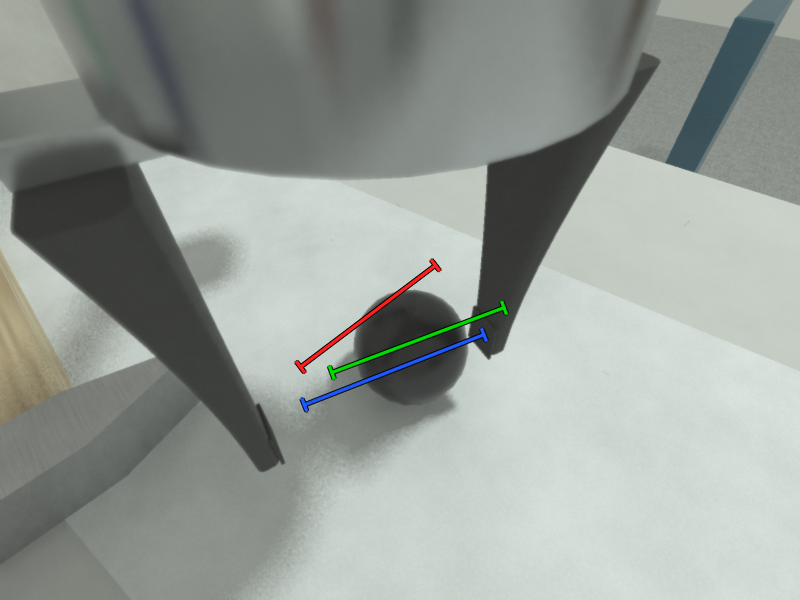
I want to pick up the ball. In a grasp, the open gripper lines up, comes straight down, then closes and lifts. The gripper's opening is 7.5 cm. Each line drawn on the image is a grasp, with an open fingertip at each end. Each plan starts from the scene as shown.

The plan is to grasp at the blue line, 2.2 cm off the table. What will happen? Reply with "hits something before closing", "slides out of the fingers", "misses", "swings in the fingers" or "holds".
holds

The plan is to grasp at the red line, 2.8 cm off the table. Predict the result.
It slips out as the fingers close.

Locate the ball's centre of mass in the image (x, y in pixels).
(410, 346)
